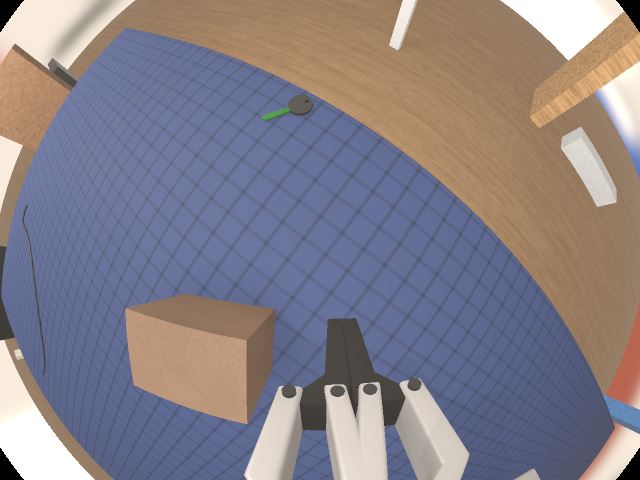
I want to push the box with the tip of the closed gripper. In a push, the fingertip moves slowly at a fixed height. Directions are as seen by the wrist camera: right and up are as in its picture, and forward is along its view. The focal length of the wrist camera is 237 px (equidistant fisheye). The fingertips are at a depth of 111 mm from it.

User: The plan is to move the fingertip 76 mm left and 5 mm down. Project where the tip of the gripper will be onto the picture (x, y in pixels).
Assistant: (199, 334)

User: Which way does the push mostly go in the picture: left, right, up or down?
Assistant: left

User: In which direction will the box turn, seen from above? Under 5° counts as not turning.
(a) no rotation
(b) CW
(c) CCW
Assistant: c

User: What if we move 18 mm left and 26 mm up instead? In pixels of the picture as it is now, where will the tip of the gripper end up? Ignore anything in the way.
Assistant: (305, 281)

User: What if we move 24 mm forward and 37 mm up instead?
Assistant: (338, 256)

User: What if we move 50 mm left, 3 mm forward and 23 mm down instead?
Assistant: (248, 365)

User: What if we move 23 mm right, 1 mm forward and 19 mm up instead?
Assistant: (387, 294)

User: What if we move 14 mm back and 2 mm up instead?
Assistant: (344, 340)

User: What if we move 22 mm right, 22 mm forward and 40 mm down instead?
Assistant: (371, 374)

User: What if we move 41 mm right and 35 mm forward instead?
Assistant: (399, 309)

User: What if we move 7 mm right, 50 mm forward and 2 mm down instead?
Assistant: (344, 308)
